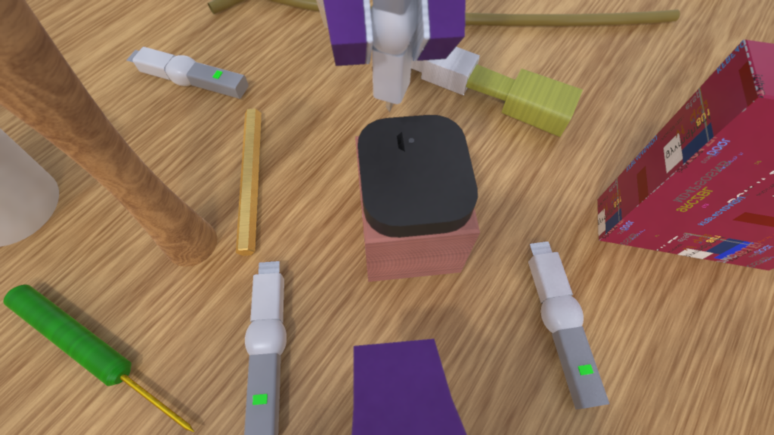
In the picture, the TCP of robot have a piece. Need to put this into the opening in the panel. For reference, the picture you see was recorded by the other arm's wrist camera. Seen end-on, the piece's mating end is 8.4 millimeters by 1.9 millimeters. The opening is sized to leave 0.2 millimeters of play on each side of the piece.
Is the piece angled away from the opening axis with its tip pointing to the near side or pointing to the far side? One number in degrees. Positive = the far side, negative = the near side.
0
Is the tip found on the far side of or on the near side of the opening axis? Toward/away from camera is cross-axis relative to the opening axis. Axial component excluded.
far side
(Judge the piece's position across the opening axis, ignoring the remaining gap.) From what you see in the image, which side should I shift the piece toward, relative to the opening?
The right
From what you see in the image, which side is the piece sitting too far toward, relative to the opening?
The left
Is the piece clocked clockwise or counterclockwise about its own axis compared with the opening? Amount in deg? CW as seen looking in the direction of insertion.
26° clockwise
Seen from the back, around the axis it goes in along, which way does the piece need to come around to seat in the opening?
Counterclockwise
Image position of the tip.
[391, 102]
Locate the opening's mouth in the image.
[400, 141]
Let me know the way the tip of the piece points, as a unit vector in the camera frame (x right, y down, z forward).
[-0.02, 0.46, 0.89]
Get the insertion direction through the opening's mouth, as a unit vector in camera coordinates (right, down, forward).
[-0.02, 0.46, 0.89]
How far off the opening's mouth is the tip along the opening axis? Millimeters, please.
16.3 mm
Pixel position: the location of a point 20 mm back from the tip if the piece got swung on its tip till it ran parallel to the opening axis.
[392, 54]
